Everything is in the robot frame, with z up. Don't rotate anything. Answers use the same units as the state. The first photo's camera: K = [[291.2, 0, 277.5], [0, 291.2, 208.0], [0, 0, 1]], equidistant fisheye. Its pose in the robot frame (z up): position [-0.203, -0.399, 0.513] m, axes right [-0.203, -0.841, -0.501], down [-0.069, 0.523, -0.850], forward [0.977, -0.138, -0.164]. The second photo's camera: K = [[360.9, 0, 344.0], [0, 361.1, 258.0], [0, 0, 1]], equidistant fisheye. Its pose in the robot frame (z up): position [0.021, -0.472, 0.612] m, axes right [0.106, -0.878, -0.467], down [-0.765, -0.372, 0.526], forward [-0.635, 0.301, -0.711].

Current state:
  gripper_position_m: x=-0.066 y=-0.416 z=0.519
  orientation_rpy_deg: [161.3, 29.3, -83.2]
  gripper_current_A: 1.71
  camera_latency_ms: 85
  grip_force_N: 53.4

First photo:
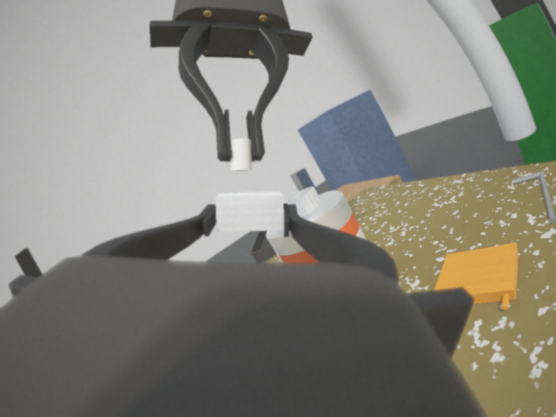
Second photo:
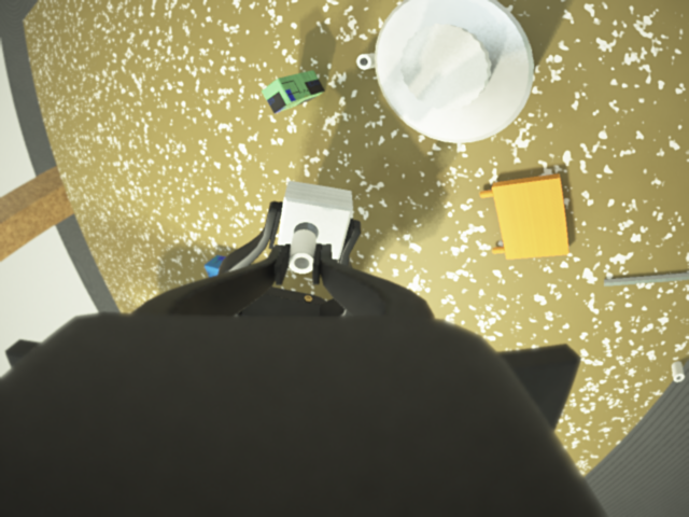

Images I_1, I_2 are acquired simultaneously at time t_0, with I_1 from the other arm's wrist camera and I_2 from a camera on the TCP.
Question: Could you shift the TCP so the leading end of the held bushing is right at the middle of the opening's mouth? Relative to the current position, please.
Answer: x=-0.004 y=0.005 z=-0.009
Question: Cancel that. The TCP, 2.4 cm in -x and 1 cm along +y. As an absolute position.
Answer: x=-0.090 y=-0.406 z=0.519
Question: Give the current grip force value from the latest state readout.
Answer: 53.4 N
